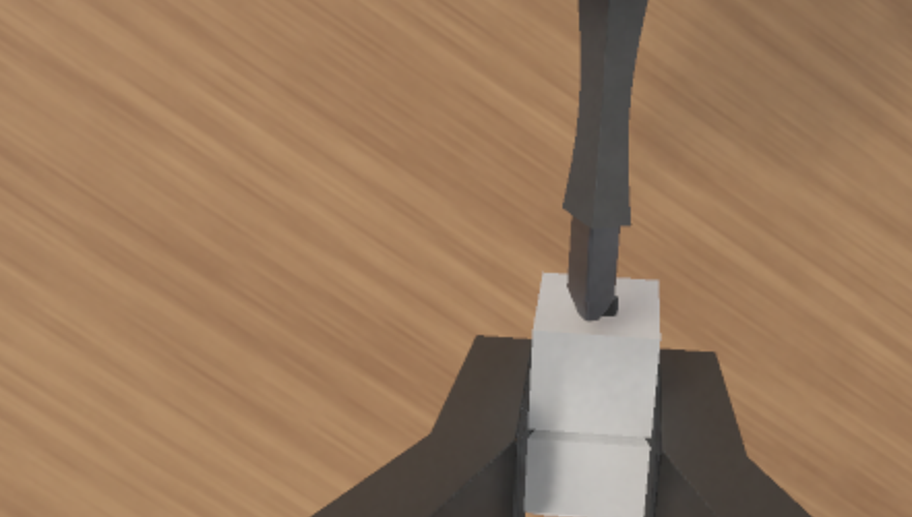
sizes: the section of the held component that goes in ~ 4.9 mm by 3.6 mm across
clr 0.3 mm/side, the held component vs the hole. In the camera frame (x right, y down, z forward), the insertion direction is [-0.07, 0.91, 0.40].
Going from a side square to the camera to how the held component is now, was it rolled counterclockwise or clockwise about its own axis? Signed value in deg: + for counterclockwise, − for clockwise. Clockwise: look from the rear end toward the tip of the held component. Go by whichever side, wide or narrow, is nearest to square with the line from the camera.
27

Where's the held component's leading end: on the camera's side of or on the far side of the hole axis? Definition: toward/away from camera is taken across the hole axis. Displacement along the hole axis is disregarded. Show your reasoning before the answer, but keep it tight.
Tip at [588, 317], hole at [598, 304]
Gap along the axis ≈ 1.5 mm
Pushed straight in, it lands at [587, 329]
Its miss has a component of 26.2 px towards the camera
Scale that way ≈ 4.13 px/mm
Offset = 26.2 / 4.13 = 6.3 mm
=> Camera's side

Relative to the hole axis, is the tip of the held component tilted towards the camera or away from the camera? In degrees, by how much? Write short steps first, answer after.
If it were straight, the held component would be seen about 64° from end-on
It's seen about 69° from end-on
Its rear end leans 69 - 64 = 5° away from the camera, so its tip points towards the camera
=> 5 degrees towards

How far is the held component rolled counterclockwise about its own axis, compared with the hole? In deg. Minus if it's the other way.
27
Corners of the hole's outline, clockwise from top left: [580, 292], [618, 294], [617, 317], [578, 314]
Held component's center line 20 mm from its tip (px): [602, 131]
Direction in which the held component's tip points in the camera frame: [-0.07, 0.95, 0.32]
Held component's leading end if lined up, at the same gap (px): [599, 292]
